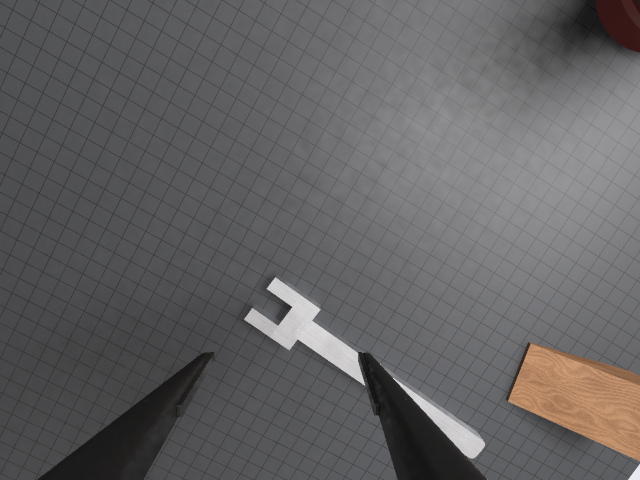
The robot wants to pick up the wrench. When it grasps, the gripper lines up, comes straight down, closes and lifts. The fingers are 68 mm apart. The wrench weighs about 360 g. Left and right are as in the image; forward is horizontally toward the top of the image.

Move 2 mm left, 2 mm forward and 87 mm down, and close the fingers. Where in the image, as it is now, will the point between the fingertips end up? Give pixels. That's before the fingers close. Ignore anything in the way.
[292, 297]

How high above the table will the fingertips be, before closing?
7 mm

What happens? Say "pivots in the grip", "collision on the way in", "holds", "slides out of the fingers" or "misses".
pivots in the grip
